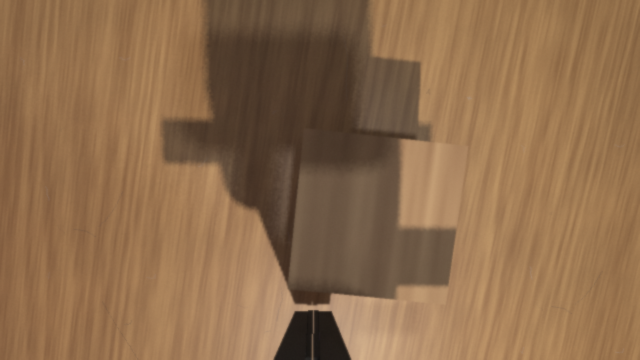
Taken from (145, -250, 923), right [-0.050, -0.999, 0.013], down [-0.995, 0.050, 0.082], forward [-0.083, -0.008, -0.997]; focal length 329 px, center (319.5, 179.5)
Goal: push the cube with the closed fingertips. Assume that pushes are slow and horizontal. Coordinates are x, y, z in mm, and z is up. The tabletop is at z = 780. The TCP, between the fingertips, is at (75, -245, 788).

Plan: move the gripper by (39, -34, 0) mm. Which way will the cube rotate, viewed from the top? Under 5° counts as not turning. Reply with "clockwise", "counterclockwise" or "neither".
counterclockwise

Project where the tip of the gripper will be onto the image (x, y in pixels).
(391, 224)

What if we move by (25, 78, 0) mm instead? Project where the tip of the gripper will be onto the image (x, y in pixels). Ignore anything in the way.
(123, 269)
